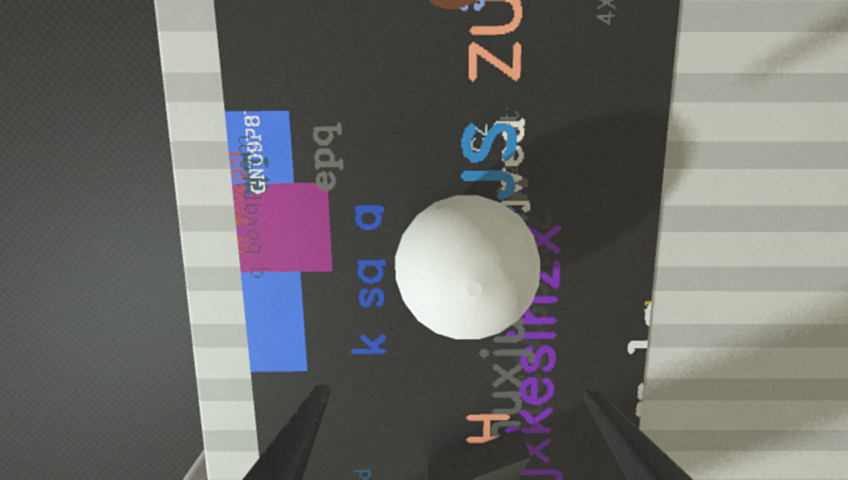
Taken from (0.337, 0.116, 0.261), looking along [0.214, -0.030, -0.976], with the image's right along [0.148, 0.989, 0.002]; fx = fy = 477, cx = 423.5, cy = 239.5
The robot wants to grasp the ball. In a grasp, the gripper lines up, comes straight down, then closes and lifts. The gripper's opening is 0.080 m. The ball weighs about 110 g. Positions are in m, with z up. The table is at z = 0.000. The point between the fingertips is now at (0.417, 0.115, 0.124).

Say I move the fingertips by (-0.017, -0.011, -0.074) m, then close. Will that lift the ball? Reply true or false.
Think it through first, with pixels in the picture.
Open fingertips: (331, 275) and (504, 279)
Their height above the table: 0.050 m
Way in: a finger hits the ball at (510, 291).
Answer: false

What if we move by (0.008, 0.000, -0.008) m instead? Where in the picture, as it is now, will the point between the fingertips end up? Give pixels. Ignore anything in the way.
(458, 401)
